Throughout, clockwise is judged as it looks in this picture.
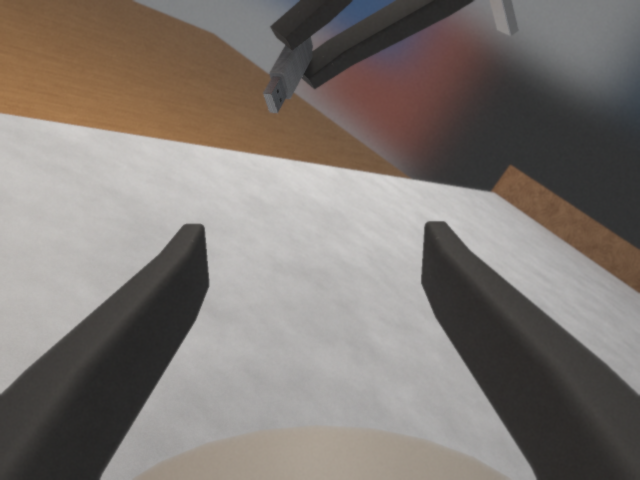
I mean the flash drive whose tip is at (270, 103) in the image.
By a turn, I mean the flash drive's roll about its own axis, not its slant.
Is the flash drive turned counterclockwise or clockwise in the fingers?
clockwise

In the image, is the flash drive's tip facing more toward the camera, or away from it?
toward
